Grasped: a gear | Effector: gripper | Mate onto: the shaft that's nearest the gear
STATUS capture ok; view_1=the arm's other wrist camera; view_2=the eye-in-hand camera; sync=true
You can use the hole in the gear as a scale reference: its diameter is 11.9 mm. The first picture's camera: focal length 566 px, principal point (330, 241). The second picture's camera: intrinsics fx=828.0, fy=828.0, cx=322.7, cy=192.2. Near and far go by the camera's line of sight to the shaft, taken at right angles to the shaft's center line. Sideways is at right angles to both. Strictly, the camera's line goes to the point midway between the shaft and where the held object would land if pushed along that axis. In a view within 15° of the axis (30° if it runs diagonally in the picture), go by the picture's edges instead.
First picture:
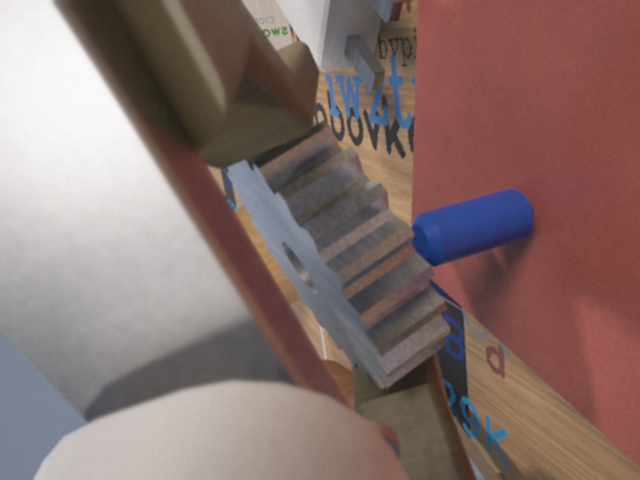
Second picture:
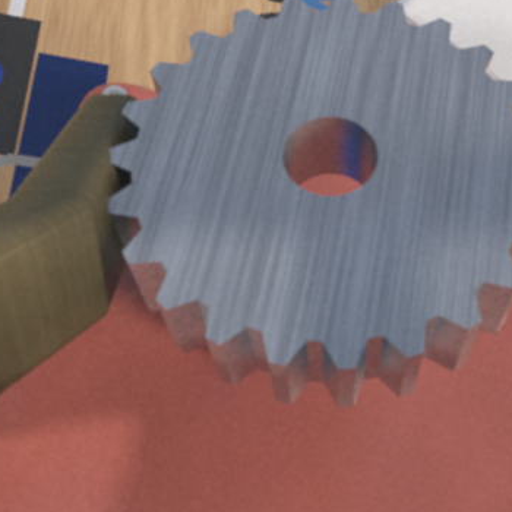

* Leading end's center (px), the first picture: (355, 230)
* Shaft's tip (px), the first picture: (419, 242)
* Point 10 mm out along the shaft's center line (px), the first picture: (376, 255)
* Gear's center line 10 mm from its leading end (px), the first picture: (314, 258)
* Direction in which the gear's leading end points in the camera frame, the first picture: [0.81, -0.54, 0.21]
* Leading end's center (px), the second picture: (330, 210)
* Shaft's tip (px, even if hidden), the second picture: (270, 263)
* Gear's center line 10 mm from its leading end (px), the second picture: (330, 170)
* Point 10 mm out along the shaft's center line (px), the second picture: (289, 230)
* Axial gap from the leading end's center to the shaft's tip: 12.6 mm
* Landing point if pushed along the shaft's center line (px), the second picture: (304, 251)
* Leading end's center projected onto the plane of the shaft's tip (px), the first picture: (410, 215)

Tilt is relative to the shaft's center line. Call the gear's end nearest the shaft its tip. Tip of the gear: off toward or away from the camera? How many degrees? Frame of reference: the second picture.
Away, 9.3°

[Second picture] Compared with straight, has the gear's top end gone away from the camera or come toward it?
Toward

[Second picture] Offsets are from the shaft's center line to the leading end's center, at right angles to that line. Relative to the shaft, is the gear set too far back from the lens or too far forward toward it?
Too far back from the lens, 4.8 mm.

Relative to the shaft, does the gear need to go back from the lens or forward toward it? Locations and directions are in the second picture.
Forward toward the lens, 4.8 mm.

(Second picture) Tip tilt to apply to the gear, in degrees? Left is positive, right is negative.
+16.4°

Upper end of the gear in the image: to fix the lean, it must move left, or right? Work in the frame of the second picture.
right

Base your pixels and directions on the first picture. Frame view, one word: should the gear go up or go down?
down

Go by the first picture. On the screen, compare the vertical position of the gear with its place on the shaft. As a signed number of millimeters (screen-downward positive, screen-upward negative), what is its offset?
-5.8 mm
